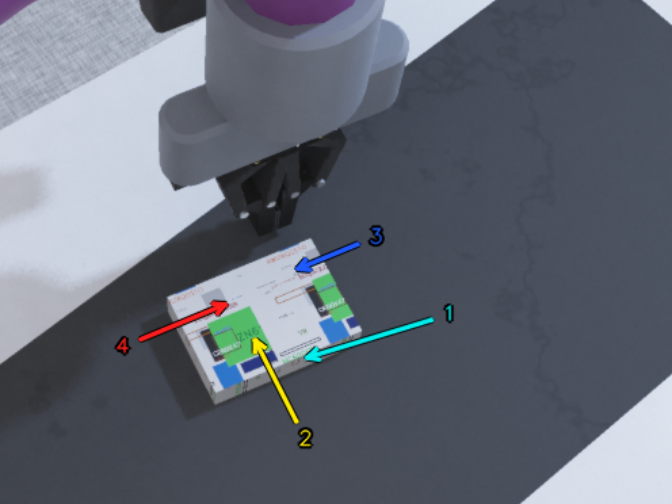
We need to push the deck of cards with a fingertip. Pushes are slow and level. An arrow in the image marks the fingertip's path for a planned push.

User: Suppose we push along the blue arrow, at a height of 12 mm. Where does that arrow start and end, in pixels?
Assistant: From [357, 244] to [297, 268]

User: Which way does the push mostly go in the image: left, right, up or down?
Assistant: left

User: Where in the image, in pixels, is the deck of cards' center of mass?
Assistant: [263, 320]

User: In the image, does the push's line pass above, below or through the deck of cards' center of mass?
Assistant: Above it

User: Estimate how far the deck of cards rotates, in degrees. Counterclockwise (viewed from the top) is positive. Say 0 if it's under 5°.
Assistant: 7
